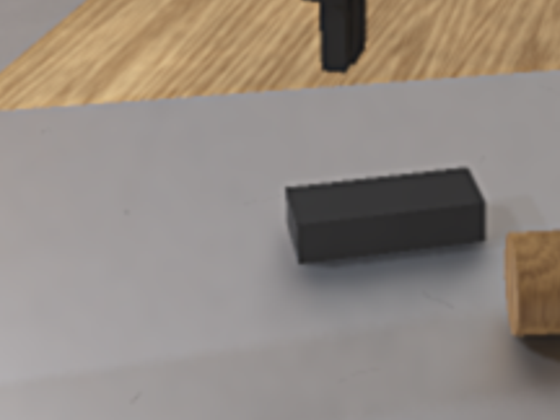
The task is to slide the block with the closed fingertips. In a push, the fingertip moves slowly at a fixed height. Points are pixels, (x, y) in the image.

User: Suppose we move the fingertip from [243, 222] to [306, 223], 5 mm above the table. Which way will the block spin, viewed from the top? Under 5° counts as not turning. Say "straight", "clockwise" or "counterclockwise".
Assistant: straight

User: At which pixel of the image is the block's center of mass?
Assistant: [385, 214]
